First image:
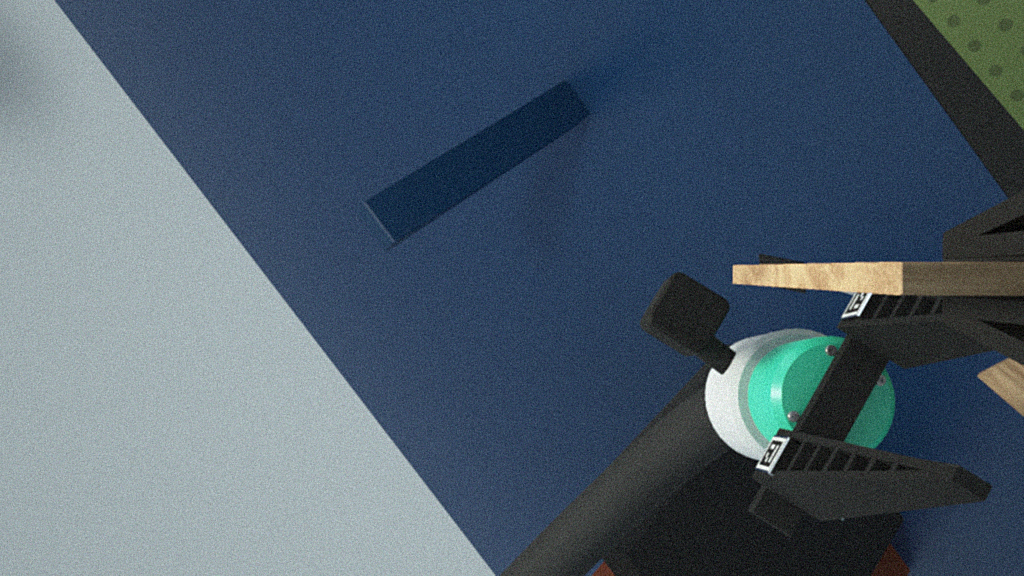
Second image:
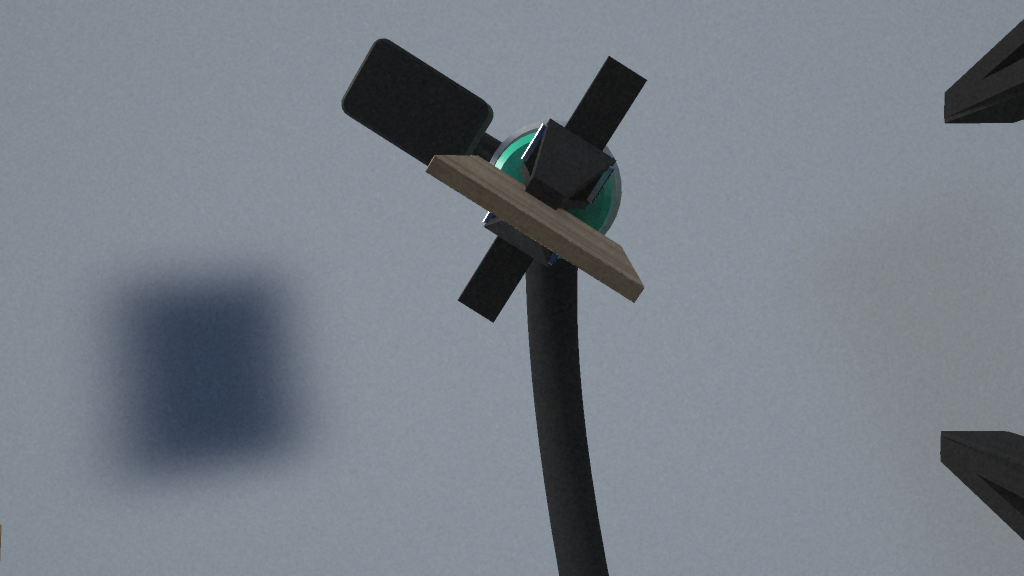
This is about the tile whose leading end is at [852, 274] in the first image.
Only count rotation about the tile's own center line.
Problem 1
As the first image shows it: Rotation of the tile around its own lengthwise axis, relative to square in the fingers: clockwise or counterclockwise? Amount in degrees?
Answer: 0 degrees
